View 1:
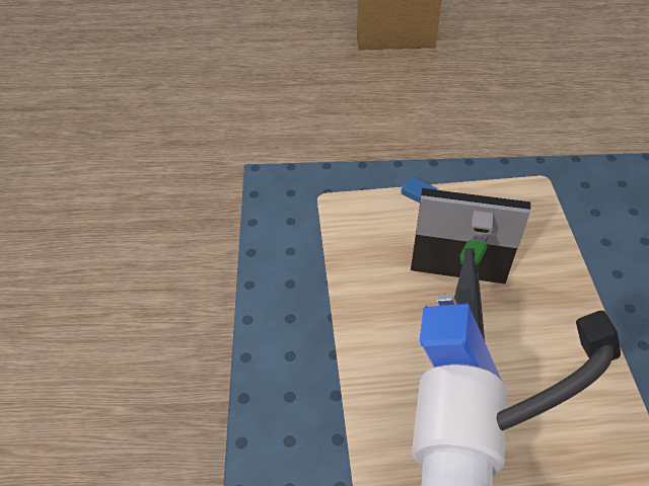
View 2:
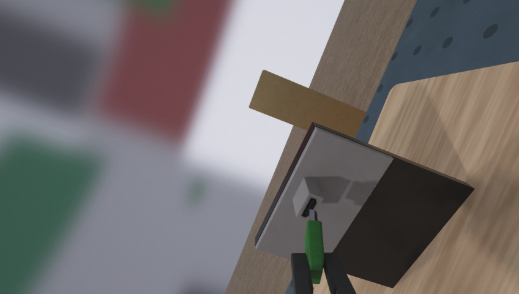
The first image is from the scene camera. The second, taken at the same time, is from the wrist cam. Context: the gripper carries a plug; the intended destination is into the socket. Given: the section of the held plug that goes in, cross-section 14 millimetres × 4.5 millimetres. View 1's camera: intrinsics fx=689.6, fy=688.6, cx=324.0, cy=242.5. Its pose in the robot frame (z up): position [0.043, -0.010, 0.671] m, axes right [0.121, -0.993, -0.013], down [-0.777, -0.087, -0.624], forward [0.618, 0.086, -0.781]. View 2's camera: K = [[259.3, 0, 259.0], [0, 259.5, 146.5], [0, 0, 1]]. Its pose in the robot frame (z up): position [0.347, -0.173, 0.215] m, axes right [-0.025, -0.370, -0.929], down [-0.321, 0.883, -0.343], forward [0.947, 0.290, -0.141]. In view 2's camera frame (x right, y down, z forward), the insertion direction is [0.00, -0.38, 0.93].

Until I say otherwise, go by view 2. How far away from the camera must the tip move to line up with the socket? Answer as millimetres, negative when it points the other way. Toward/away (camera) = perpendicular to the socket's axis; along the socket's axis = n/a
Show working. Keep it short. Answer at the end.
View 2: tip at (312, 216), socket at (309, 208)
View 1: tip at (480, 237), socket at (481, 230)
Let g be the gap along the axis, d the offset away from view 2's camera, and s the offset to the right in view 2
s ≈ 0.0 mm
In view 2 it looks 5.2 mm out along the axis: 0.6 g + 0.8 d = 5.2
In view 1 it looks 0.0 mm across the axis (right is positive): -0.84 d + 0.54 s = 0.0
Solving: g = 8.7 mm, d = 0.0 mm
Answer: 0.0
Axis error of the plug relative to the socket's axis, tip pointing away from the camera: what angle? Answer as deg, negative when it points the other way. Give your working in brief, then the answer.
If it were straight, the plug would be seen about 39° from end-on
It's seen about 53° from end-on
Its rear end leans 53 - 39 = 14° away from the camera, so its tip points toward the camera
Answer: -14
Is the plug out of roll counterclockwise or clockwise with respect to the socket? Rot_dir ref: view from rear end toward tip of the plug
counterclockwise
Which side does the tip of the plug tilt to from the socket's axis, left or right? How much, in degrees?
right, 12°
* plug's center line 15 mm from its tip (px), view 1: (475, 247)
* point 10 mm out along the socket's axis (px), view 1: (480, 238)
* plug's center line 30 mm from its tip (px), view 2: (314, 266)
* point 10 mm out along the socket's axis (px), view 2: (312, 218)
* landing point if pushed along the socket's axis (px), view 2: (309, 208)
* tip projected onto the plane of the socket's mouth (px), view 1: (481, 230)
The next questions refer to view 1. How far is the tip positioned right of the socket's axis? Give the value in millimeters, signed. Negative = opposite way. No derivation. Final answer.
0.0
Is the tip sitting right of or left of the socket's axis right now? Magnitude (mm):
0.0 mm
